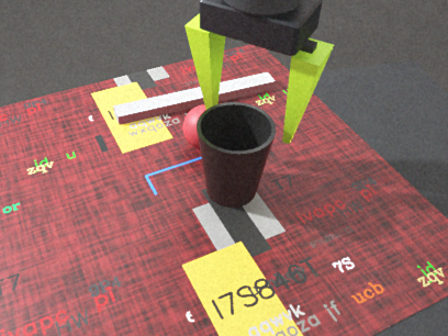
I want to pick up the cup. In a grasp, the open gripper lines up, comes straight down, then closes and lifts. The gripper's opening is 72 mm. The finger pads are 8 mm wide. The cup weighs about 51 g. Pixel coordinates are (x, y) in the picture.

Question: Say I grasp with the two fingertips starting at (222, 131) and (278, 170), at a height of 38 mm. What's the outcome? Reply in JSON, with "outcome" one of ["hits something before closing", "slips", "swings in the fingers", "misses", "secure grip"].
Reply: {"outcome": "secure grip"}
